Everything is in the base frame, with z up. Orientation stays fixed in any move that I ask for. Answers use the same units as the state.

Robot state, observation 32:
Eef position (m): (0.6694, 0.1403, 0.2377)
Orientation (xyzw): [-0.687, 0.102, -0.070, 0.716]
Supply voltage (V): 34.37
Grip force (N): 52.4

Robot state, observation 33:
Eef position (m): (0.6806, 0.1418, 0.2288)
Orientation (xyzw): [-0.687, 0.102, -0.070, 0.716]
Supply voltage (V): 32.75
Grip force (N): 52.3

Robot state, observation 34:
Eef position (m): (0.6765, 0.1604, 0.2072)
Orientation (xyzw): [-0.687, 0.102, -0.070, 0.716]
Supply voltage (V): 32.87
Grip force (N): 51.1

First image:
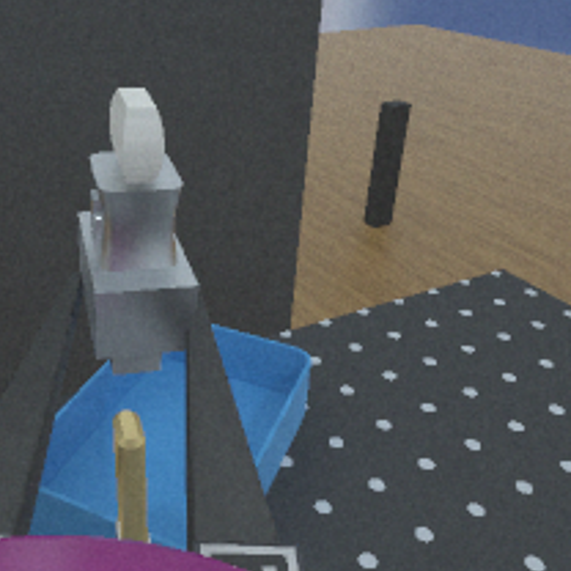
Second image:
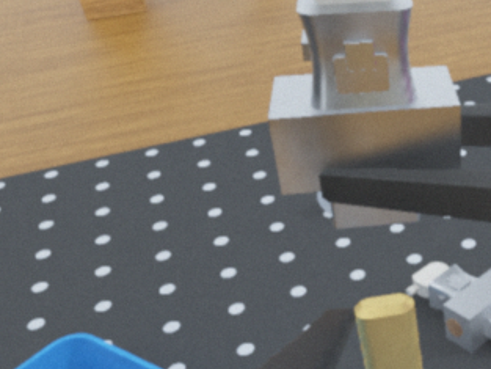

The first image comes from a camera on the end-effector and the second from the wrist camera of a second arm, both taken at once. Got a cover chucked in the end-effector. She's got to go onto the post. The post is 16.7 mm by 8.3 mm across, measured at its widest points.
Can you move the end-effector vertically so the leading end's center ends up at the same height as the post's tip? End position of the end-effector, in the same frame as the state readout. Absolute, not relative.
(0.6765, 0.1604, 0.1784)
